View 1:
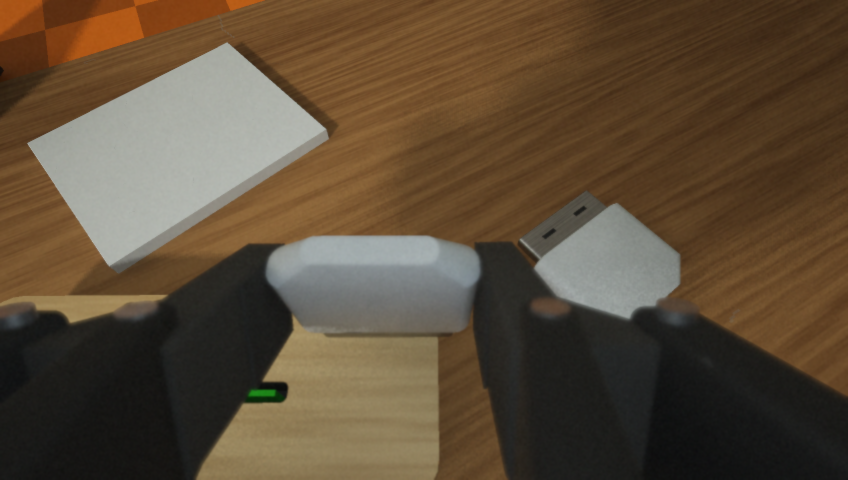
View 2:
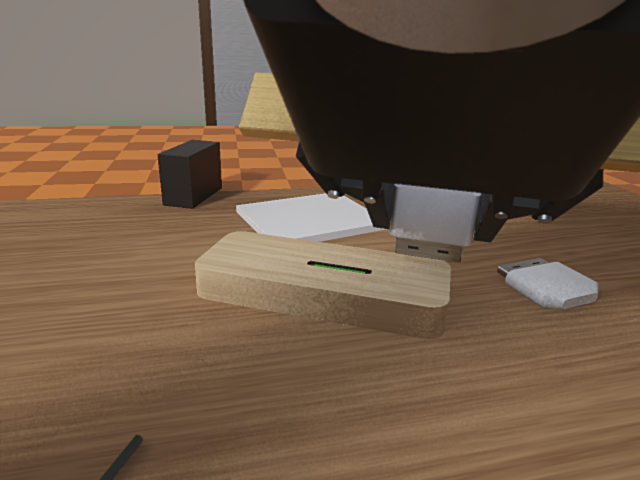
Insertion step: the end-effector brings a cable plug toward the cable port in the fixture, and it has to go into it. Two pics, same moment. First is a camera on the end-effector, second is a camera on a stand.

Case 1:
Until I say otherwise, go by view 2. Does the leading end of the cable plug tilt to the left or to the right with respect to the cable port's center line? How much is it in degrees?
0°

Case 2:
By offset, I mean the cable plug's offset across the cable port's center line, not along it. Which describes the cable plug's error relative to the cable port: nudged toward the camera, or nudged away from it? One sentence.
It's nudged away from the camera.

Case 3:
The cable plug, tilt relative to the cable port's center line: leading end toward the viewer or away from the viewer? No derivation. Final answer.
away

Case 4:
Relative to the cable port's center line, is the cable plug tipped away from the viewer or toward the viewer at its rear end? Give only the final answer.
toward
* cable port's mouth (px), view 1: (221, 392)
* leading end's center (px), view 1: (388, 328)
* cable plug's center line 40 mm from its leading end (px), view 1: (369, 250)
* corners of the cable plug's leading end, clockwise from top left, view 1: (325, 319), (453, 318), (453, 337), (322, 337)
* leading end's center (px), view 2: (427, 256)
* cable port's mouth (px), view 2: (339, 267)
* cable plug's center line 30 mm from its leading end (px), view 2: (435, 197)
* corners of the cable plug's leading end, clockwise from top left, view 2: (395, 249), (460, 259), (460, 263), (393, 253)
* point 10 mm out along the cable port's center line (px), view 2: (340, 248)
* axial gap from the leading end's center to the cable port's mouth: 6.1 mm
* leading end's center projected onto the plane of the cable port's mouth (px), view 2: (425, 267)
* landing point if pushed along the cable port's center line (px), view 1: (390, 336)

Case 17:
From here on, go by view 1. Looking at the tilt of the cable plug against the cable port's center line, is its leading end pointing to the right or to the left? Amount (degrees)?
left, 1°
